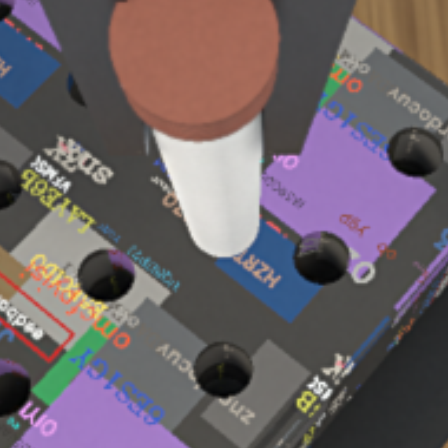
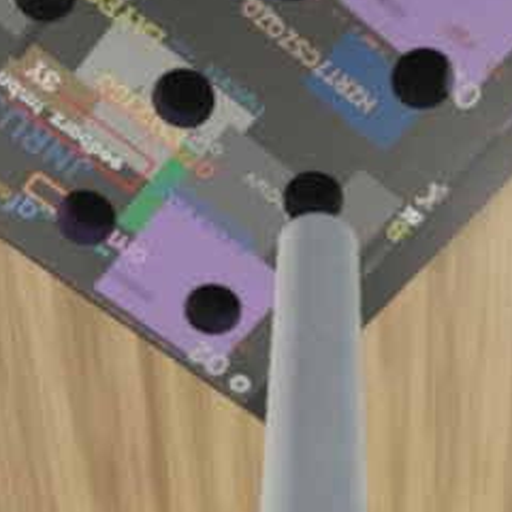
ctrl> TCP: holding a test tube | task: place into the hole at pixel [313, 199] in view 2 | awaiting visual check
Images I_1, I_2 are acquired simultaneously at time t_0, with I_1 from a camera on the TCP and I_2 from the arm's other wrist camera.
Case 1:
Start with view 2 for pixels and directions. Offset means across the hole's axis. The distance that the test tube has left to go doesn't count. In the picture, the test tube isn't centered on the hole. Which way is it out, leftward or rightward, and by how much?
Rightward, 1 mm
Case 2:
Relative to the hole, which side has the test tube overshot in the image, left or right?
Right
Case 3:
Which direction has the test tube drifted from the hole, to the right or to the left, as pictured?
It has drifted to the right.
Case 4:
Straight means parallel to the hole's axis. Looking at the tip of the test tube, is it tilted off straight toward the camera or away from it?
Toward
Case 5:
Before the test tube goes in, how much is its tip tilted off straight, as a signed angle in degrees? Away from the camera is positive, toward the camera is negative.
-15.4°
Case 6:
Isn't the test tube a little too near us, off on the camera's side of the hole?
Yes
